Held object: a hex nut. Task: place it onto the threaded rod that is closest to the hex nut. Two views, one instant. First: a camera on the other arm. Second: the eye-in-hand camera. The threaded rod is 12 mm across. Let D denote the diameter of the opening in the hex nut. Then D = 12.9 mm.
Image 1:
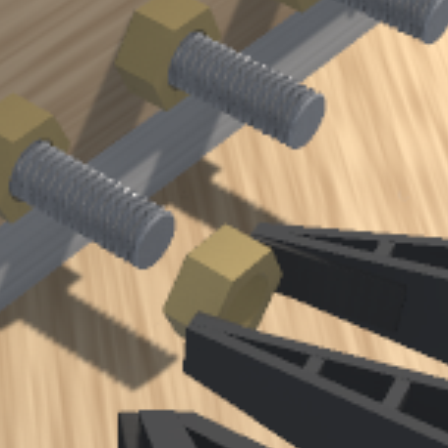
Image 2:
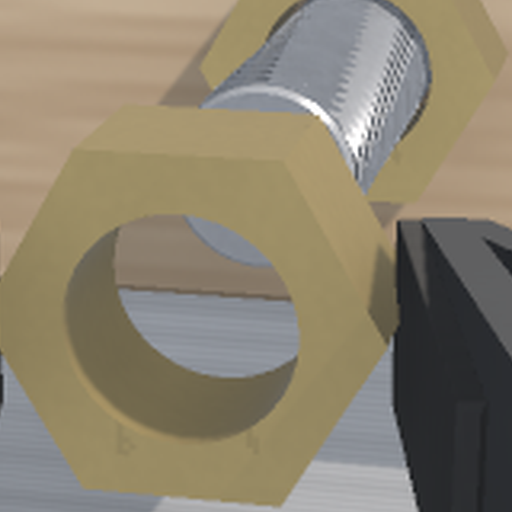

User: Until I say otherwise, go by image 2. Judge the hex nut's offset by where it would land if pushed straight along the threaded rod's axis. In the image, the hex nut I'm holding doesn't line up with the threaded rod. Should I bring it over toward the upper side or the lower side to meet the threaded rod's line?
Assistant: upper
